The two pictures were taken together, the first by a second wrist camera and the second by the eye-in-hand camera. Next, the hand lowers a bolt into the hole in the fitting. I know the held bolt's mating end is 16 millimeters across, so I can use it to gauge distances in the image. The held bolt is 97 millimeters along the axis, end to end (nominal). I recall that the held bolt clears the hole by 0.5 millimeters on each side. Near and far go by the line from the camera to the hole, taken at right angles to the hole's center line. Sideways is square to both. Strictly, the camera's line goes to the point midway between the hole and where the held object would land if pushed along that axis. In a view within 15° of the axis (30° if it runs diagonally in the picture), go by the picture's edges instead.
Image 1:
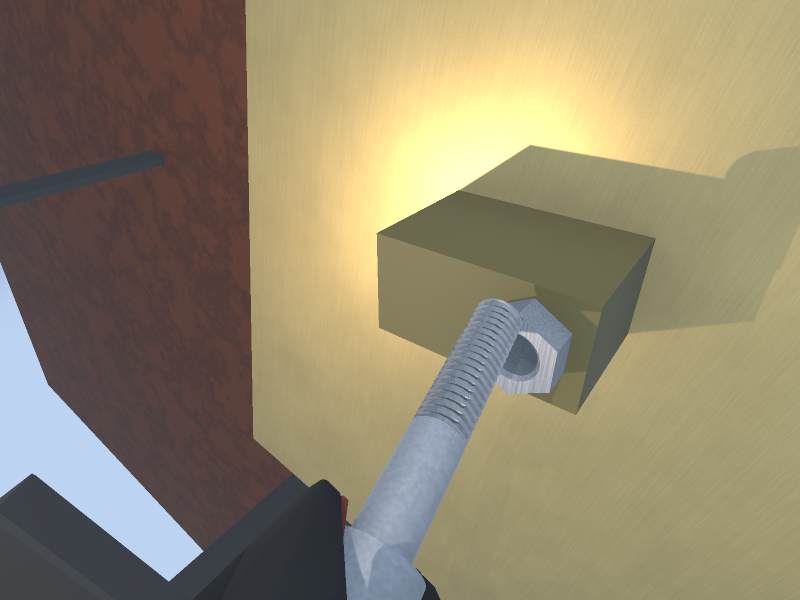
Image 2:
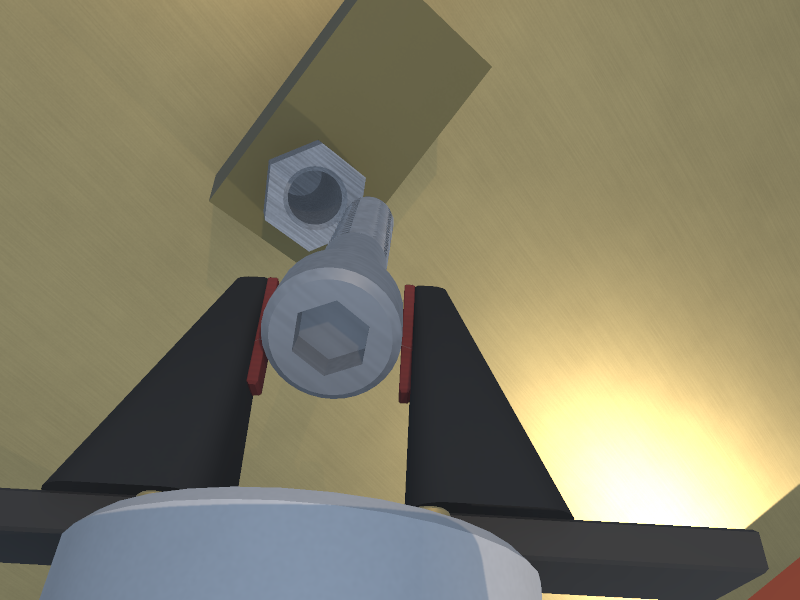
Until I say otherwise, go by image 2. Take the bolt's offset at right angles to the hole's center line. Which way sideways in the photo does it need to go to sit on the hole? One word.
left

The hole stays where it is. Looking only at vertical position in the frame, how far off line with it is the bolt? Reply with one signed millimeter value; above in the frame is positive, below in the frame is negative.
-6.8 mm

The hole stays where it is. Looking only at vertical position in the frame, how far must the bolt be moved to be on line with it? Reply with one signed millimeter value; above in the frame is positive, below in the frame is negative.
+6.8 mm

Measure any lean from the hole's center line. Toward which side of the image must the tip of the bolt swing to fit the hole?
Left

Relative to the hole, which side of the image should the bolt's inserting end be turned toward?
Left

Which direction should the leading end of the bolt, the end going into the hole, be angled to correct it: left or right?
left
